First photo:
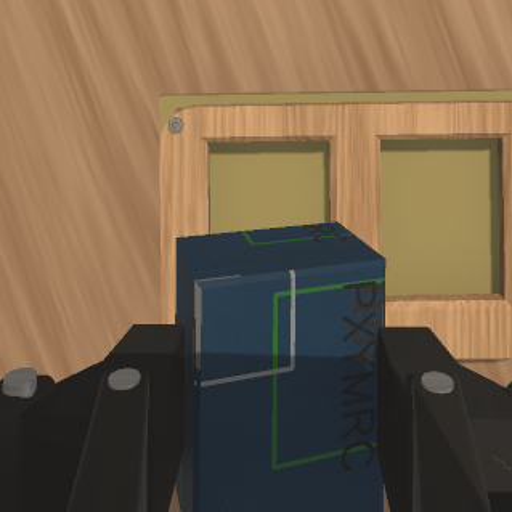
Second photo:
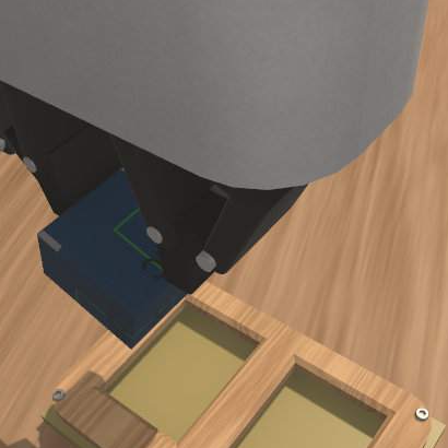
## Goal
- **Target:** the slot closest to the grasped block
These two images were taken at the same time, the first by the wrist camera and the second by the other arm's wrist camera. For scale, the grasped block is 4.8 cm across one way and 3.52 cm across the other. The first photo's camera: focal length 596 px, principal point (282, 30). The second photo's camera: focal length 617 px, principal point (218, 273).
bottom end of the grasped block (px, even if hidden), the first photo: (258, 341)
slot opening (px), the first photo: (269, 224)
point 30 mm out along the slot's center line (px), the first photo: (266, 260)
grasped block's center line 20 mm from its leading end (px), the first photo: (288, 396)
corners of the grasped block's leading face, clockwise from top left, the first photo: (179, 240), (332, 224), (330, 434), (177, 467)
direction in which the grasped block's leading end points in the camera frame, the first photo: [-0.31, 0.00, 0.95]
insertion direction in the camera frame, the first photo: [0.00, 0.00, 1.00]
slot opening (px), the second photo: (180, 362)
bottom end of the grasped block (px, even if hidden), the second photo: (142, 261)
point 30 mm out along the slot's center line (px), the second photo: (169, 317)
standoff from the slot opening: 63.5 mm
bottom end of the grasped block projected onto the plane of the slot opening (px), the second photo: (172, 368)
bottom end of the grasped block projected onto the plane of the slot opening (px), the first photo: (266, 237)
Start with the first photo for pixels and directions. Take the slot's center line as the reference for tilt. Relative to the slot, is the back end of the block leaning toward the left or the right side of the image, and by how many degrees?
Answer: Toward the right side, 18 degrees
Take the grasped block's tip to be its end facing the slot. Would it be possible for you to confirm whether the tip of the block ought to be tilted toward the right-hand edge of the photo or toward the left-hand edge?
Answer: It ought to be tilted toward the right-hand edge.
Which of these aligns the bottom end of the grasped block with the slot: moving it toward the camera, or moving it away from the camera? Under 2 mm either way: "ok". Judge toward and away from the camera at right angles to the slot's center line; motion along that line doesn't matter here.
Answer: toward
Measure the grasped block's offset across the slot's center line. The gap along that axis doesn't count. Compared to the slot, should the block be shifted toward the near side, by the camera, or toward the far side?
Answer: Toward the near side, 4.2 mm.
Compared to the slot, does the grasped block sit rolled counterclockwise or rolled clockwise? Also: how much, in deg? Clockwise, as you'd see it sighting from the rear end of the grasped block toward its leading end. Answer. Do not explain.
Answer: clockwise, 1°
